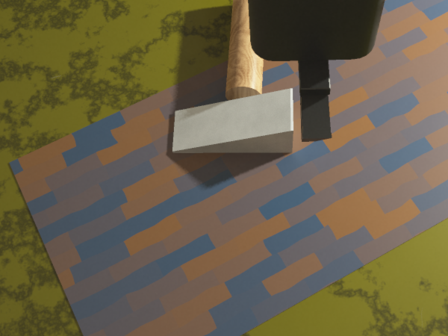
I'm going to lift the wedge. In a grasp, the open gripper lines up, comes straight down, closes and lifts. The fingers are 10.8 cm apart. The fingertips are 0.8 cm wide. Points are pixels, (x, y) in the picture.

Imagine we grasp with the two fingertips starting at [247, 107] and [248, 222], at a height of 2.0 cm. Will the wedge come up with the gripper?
No
